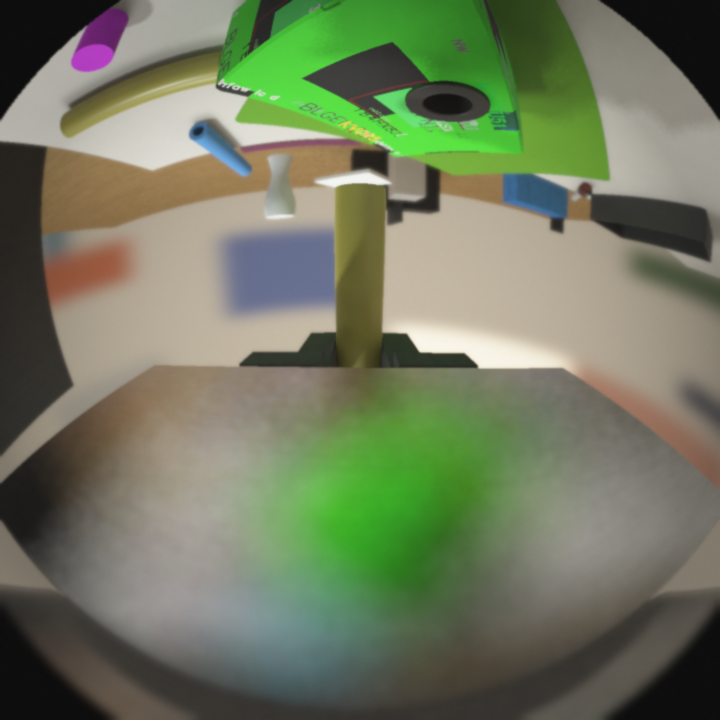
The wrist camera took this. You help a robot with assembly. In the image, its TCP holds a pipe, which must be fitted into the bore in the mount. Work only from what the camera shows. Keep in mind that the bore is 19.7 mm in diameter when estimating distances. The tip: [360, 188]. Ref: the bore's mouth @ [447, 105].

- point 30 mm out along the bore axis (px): [450, 169]
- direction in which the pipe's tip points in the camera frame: [0.01, -0.91, -0.42]
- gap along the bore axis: 41.2 mm
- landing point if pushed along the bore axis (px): [361, 94]
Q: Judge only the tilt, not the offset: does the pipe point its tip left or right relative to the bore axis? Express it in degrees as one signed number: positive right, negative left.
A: 0
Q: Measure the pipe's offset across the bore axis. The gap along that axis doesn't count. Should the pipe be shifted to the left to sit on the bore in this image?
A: No
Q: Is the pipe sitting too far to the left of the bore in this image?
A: Yes
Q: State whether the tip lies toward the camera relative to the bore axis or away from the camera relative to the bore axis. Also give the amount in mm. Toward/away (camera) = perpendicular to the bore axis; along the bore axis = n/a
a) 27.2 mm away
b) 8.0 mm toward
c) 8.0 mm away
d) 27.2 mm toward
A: b
